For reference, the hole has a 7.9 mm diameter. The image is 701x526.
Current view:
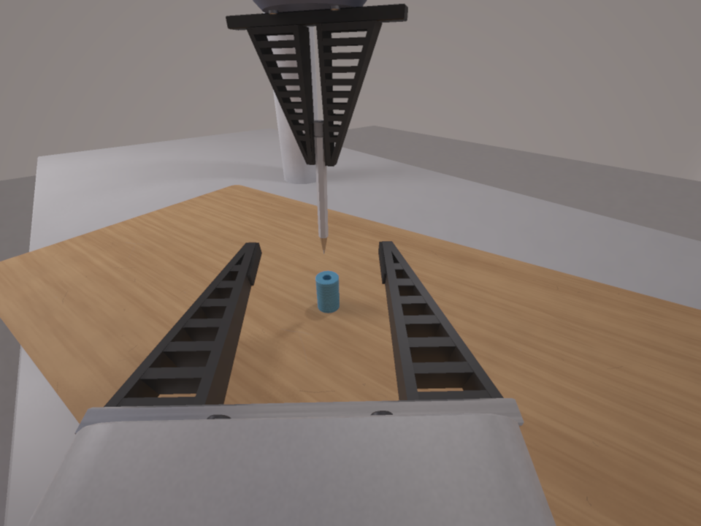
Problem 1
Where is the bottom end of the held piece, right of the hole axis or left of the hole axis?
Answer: left

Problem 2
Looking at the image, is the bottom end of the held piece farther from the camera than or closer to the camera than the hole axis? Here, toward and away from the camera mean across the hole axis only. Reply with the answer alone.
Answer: closer

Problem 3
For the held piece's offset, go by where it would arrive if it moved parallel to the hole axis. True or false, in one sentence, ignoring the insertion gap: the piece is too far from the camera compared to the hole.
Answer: False, it is not too far from the camera.

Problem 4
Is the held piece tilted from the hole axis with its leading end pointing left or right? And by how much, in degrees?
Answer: left, 1 deg

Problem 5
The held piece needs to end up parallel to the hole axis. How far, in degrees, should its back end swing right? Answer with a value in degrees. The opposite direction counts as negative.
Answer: -1
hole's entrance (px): (327, 277)
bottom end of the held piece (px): (324, 253)
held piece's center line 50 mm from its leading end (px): (322, 193)
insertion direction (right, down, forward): [0.00, 0.84, 0.55]
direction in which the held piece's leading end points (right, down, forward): [-0.02, 0.85, 0.53]
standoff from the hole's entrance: 25.8 mm
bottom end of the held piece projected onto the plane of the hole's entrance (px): (325, 279)
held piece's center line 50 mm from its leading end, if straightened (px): (320, 193)
